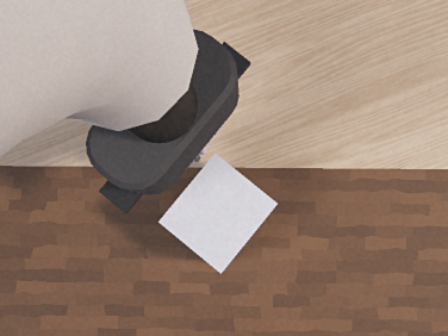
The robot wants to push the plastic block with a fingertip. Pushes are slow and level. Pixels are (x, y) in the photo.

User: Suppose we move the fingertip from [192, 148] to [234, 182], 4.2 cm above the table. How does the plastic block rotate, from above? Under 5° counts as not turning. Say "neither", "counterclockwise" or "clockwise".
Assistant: clockwise
